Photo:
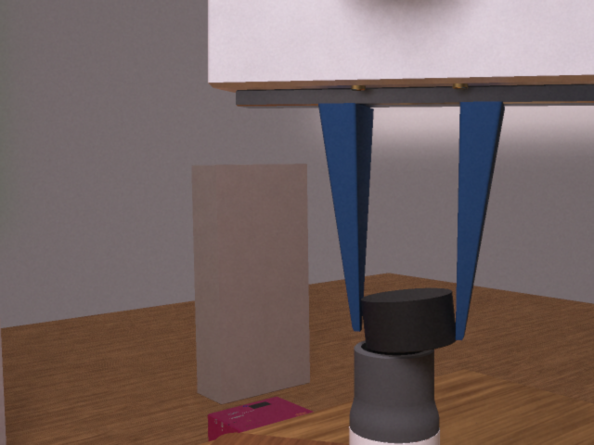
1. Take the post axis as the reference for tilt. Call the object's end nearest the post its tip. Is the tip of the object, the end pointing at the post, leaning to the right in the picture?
Yes
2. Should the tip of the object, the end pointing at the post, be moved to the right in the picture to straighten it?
No
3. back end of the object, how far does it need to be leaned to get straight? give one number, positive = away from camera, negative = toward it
-3°
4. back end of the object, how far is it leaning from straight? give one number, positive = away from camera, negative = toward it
+3°
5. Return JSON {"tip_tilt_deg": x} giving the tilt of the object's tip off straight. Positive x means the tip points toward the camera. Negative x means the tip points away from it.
{"tip_tilt_deg": 3}
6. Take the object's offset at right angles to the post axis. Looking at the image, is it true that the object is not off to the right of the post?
No
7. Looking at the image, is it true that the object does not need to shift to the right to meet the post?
Yes
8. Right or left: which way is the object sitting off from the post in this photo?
right
